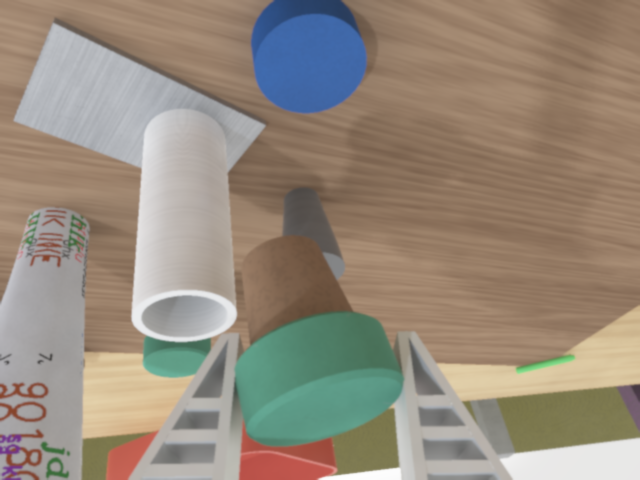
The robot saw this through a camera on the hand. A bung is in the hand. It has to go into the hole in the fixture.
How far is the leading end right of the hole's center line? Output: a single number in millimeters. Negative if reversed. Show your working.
Leading end at (281, 261), hole at (185, 317)
Gap along the axis ≈ 4.6 mm
Pushed straight in, it lands at (279, 244)
Its miss has a component of 97.2 px right
Scale that way ≈ 4.35 px/mm
Offset = 97.2 / 4.35 = 22.3 mm
=> 22.3
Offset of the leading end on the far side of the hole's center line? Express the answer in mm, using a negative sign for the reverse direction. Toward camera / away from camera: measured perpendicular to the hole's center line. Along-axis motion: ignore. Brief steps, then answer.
Leading end at (281, 261), hole at (185, 317)
Gap along the axis ≈ 4.6 mm
Pushed straight in, it lands at (279, 244)
Its miss has a component of 66.4 px towards the camera
Scale that way ≈ 2.35 px/mm
Offset = 66.4 / 2.35 = 28.3 mm
=> -28.3
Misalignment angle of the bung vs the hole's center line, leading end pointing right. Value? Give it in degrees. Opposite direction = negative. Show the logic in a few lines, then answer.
Leading end at (281, 261)
30 mm back along its center line: (322, 393)
If it were straight, that would be at (299, 398)
The difference has a component of 23.5 px right
At about 5.56 px/mm, that's 23.5 / 5.56 = 4.2 mm
Its rear end leans asin(4.2 / 30) = 8° that way, so its leading end points left
=> -8
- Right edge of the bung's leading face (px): (319, 254)
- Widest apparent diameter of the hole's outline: 87 px
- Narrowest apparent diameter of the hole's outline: 42 px
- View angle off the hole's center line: 60 deg
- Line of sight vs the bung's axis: 55 deg
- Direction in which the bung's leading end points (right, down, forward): [-0.29, -0.77, 0.57]
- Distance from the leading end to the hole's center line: 36.0 mm
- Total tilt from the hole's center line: 8 deg
